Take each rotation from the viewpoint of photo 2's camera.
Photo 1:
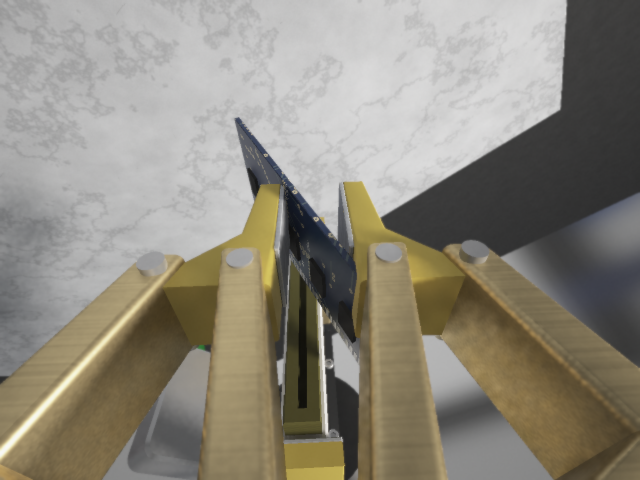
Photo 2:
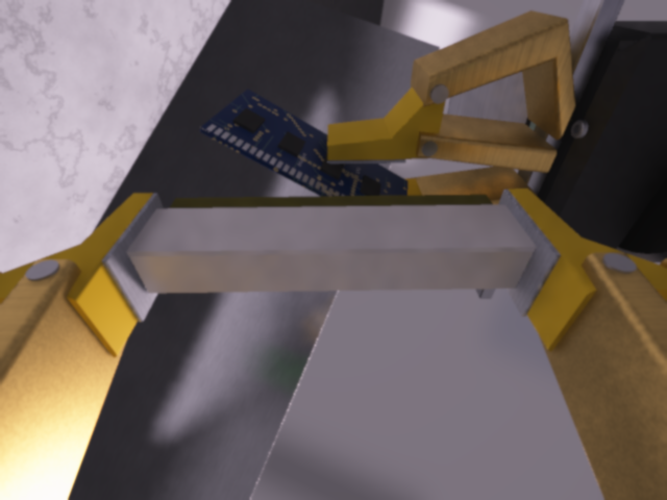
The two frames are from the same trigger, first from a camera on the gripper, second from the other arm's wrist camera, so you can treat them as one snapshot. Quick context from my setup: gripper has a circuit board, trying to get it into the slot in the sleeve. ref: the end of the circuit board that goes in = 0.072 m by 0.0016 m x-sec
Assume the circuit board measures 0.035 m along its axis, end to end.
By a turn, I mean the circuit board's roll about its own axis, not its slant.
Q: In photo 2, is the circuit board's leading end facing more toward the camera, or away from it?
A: Toward
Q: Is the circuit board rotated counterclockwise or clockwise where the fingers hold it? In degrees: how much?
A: 28° clockwise
